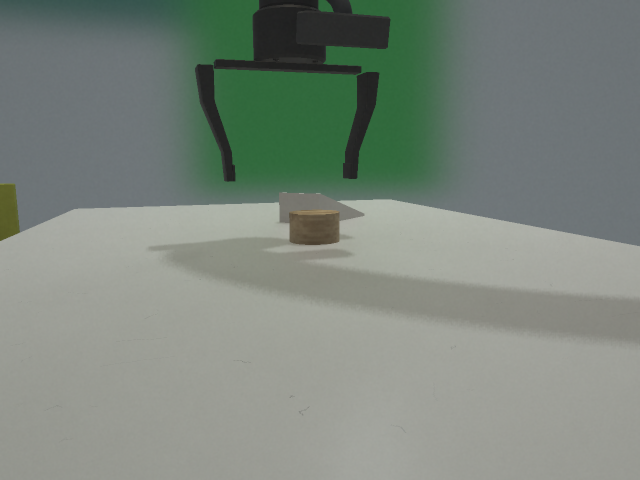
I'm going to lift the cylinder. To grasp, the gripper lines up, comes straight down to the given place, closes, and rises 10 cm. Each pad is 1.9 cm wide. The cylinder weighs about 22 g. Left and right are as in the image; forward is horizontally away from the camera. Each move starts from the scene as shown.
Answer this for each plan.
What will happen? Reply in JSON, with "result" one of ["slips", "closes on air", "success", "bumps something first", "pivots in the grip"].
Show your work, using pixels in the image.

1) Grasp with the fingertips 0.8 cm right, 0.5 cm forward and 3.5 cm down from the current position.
Open fingertips: (245, 220) and (354, 215)
Their height above the table: 1.7 cm
Way in: clear.
Between the pads: nothing. They close 0.2 cm to the side of it.
Answer: {"result": "closes on air"}

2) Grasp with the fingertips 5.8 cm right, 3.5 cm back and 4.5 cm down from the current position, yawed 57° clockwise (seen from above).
Open fingertips: (311, 229) and (414, 239)
Their height above the table: 0.7 cm
Way in: a finger hits the cylinder at (307, 210).
Answer: {"result": "bumps something first"}

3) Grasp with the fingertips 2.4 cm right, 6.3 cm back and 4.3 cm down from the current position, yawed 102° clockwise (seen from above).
Open fingertips: (313, 228) and (327, 247)
Their height above the table: 0.9 cm
Way in: a finger hits the cylinder at (302, 211).
Answer: {"result": "bumps something first"}

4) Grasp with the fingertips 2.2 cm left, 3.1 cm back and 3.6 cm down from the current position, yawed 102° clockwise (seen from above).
Open fingertips: (264, 217) and (265, 232)
Their height above the table: 1.6 cm
Way in: clear.
Between the pads: nothing. They close 1.1 cm to the side of it.
Answer: {"result": "closes on air"}
